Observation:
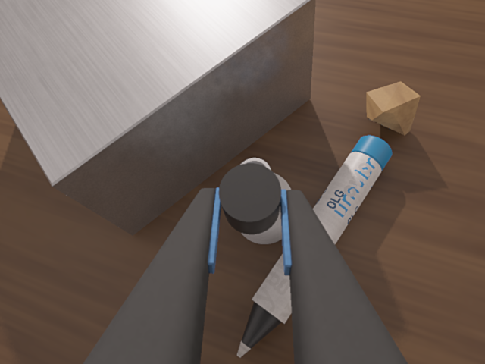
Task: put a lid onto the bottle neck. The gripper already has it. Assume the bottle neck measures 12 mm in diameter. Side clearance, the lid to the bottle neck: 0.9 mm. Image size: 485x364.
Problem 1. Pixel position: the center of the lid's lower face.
(251, 207)

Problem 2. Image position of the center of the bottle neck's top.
(253, 173)

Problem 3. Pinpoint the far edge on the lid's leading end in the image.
(244, 182)

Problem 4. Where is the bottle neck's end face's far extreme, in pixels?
(248, 158)

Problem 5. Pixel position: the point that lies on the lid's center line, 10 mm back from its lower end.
(250, 196)

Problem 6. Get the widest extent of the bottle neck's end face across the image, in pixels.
35 px

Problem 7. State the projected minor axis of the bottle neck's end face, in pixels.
32 px

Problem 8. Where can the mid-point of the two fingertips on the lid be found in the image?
(251, 193)

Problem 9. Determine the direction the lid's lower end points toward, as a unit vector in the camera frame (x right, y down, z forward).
[0.06, 0.38, 0.92]

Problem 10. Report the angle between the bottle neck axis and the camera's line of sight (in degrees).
25 degrees

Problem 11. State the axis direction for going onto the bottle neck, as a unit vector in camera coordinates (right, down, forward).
[0.14, 0.38, 0.91]

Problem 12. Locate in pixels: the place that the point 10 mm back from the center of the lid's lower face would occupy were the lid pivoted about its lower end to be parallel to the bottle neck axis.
(248, 196)

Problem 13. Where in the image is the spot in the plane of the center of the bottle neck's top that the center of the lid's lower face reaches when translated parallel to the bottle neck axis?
(252, 210)

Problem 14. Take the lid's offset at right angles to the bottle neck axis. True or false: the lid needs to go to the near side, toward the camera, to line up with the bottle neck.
False

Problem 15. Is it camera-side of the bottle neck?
Yes.

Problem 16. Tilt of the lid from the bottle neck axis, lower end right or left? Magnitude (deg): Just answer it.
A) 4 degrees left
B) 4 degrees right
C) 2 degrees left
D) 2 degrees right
A

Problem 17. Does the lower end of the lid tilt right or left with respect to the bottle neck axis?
Left

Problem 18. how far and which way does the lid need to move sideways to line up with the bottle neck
4 mm right

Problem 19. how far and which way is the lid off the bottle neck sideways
4 mm left

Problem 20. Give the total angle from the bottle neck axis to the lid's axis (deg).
4 degrees
